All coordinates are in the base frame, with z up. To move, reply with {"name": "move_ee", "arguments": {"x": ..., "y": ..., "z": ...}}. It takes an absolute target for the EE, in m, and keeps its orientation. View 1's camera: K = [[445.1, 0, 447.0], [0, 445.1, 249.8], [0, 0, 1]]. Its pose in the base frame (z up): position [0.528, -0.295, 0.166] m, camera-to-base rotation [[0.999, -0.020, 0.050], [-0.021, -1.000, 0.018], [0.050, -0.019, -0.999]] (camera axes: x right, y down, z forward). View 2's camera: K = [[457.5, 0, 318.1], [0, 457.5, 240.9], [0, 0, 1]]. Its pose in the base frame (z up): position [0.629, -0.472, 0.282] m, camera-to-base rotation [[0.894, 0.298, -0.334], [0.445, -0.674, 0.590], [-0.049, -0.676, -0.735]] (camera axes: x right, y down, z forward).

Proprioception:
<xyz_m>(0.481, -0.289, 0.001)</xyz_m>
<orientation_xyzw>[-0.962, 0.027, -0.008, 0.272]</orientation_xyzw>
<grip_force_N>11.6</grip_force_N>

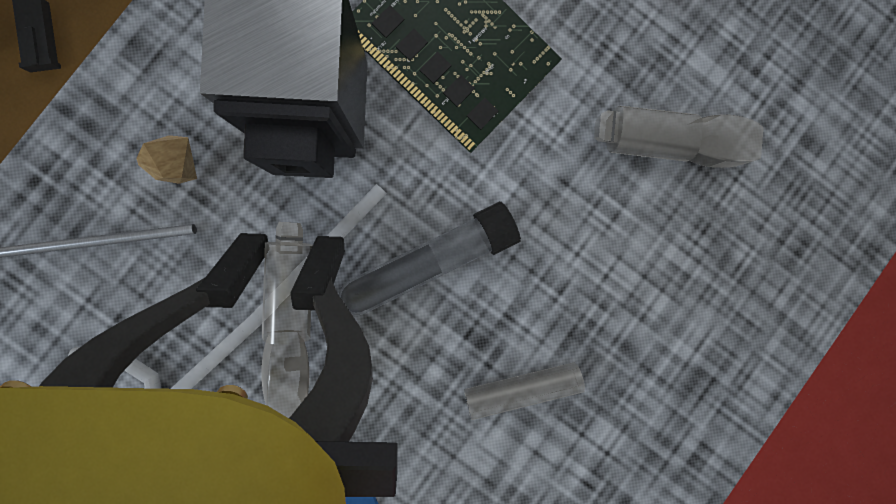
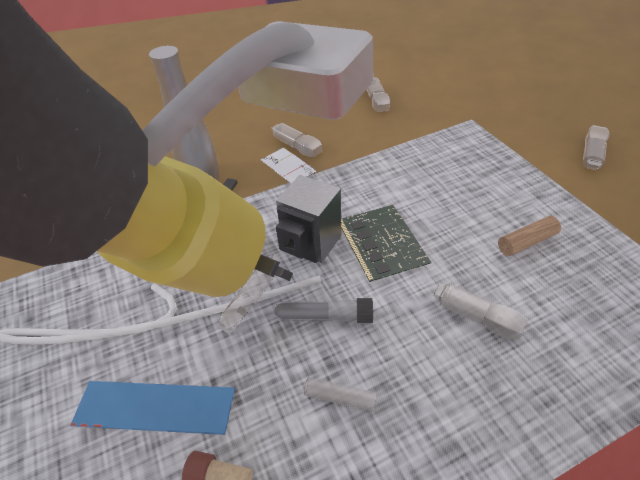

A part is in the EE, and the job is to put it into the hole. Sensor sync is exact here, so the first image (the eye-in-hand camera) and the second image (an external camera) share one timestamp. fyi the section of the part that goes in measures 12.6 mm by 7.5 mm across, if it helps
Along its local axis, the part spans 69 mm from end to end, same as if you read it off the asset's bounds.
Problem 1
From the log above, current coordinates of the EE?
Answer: (0.481, -0.289, 0.001)
